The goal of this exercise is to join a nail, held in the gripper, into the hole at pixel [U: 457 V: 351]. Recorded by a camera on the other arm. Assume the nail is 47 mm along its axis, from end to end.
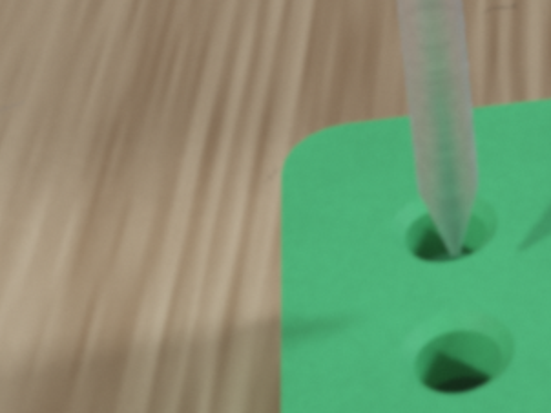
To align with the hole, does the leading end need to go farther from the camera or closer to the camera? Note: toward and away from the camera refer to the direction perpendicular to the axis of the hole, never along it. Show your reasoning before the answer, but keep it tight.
Leading end at (455, 253), hole at (457, 351)
Gap along the axis ≈ 5.5 mm
Pushed straight in, it lands at (459, 301)
Its miss has a component of 49.1 px farther from the camera
Scale that way ≈ 8.53 px/mm
Offset = 49.1 / 8.53 = 5.8 mm
Final answer: Closer
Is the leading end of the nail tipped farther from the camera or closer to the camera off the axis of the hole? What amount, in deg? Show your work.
If it were straight, the nail would be seen about 48° from end-on
It's seen about 49° from end-on
Its back end leans 49 - 48 = 1° farther from the camera, so its leading end points closer to the camera
Final answer: Closer, 1 deg
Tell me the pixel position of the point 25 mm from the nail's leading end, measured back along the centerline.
(430, 7)
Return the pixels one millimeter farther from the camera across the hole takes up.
8.8
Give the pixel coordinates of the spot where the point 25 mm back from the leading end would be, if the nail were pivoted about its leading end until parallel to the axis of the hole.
(432, 11)
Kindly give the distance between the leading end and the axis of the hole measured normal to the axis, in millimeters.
5.8 mm
